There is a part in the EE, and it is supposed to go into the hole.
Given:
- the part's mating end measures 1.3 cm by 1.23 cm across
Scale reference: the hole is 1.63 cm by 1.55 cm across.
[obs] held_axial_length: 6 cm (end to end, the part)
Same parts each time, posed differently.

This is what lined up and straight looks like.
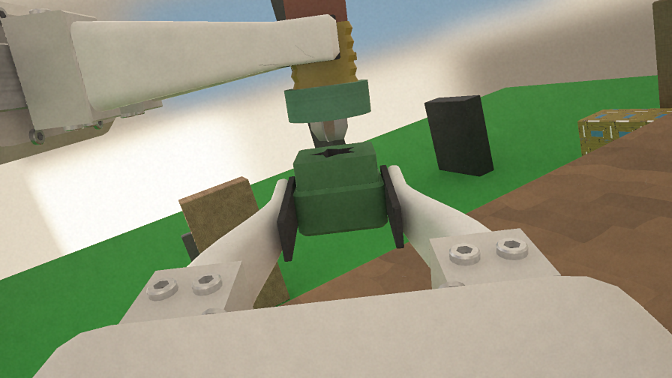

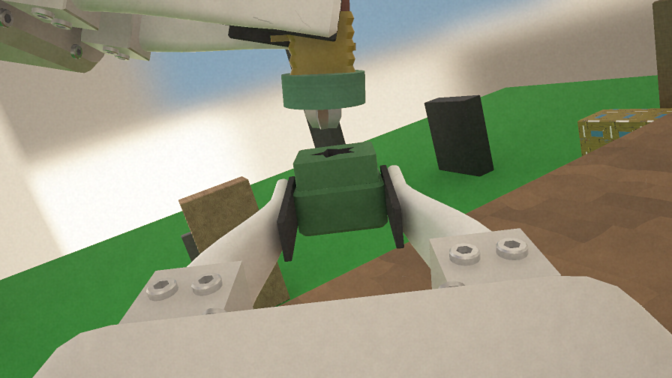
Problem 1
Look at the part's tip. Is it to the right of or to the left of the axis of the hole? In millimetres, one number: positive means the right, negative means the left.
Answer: -1.8

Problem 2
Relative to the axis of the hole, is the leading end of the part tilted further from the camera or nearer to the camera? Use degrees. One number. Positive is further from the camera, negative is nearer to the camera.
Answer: 3.1
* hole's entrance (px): (334, 152)
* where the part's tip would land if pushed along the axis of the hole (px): (329, 151)
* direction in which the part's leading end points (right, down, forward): [0.04, 0.95, 0.31]

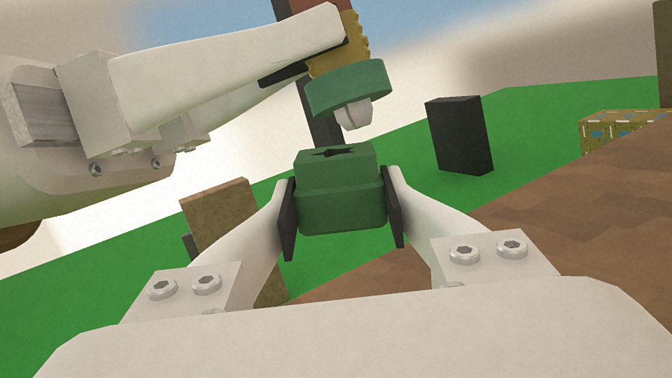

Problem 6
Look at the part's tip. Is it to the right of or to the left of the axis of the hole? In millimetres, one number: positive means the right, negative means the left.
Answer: 9.6

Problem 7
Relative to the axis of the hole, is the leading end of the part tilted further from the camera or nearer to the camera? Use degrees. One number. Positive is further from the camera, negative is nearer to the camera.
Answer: -12.2
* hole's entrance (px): (334, 152)
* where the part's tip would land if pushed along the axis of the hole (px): (363, 148)
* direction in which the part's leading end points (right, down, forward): [0.32, 0.95, 0.05]
